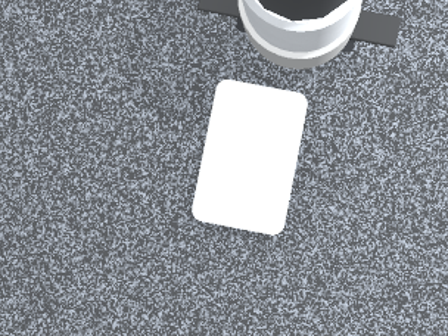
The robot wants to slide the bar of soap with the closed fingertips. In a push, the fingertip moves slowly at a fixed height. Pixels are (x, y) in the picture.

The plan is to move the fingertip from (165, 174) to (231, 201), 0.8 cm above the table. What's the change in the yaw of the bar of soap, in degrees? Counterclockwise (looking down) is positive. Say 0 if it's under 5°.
35
